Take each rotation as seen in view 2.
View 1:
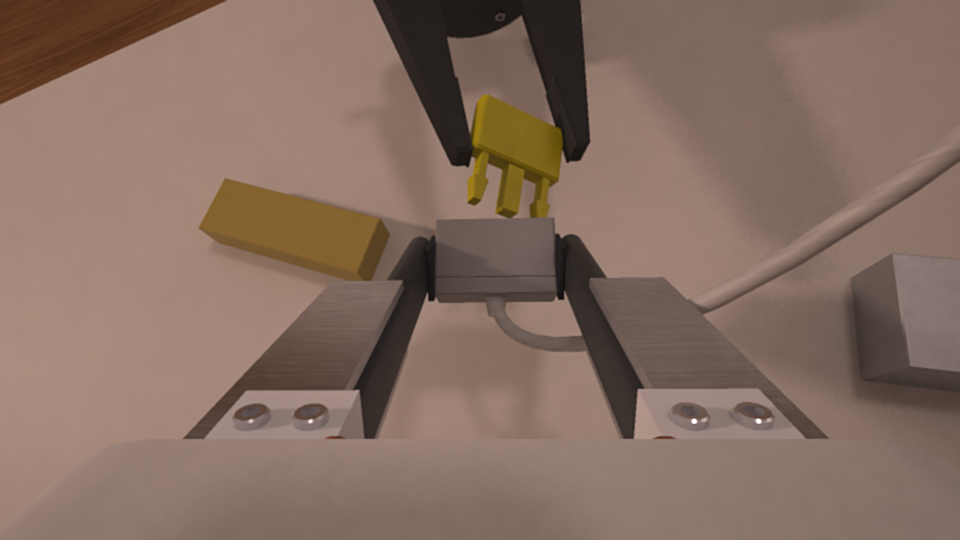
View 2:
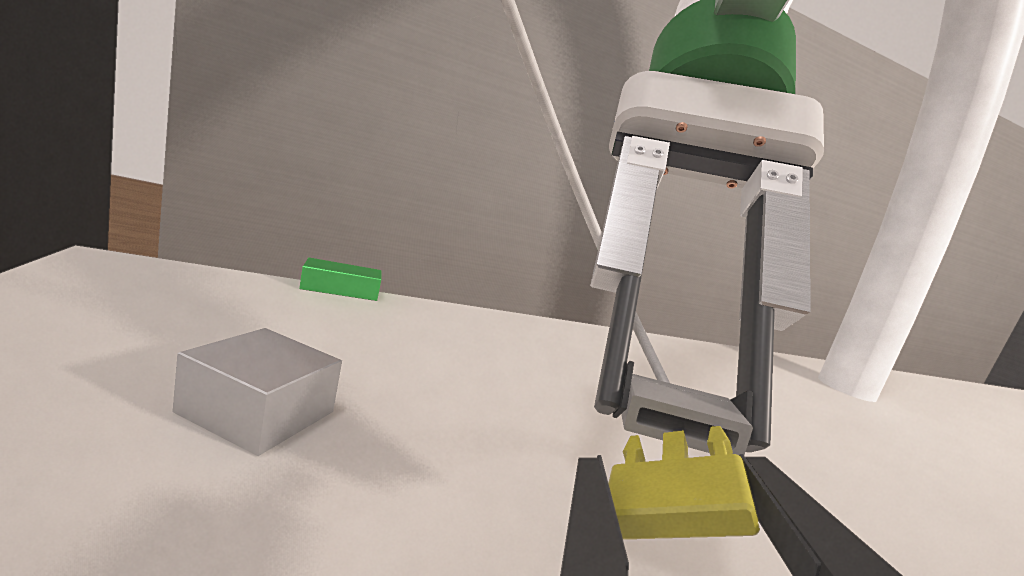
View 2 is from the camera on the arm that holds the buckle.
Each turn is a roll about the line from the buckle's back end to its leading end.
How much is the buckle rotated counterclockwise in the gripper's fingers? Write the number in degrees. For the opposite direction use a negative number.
+16
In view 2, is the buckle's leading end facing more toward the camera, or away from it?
away
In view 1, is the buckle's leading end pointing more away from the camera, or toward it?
toward
